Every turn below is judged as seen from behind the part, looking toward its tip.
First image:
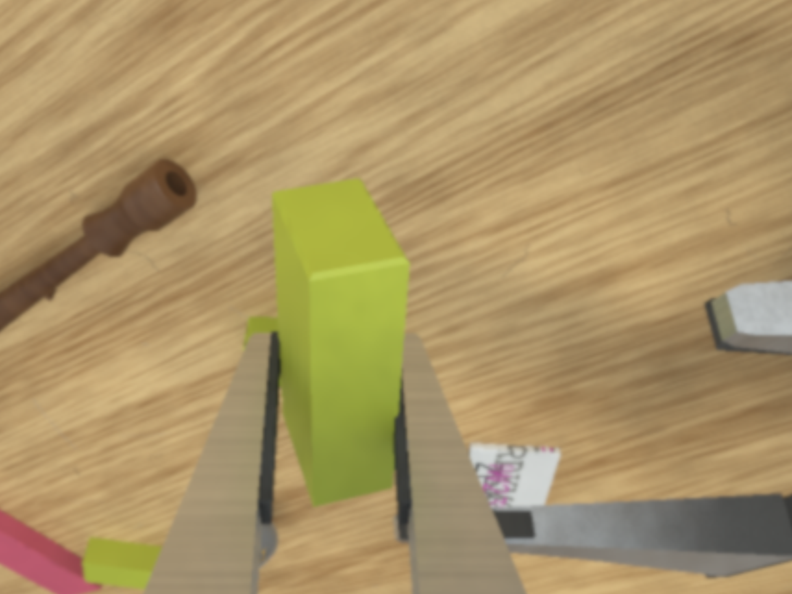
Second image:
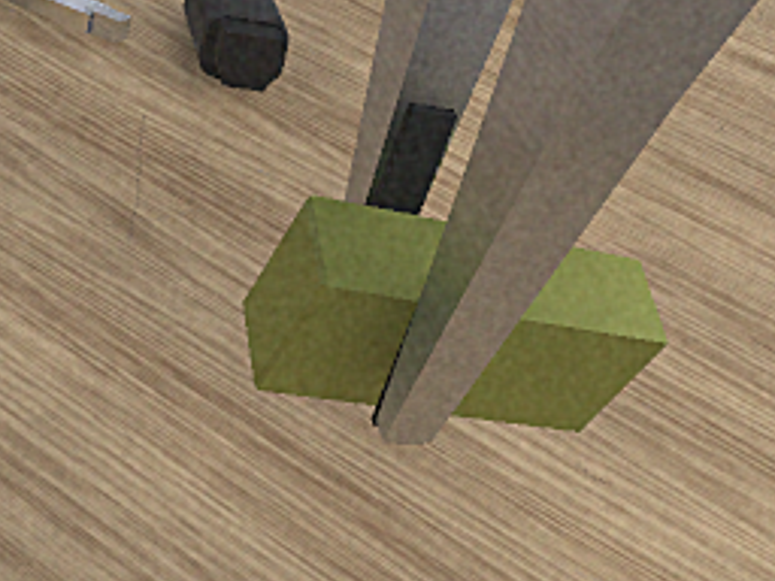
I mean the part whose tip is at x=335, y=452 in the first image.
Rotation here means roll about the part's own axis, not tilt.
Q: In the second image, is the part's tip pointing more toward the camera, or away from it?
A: Toward
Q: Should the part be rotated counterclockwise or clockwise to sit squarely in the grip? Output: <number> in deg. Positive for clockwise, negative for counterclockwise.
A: 16
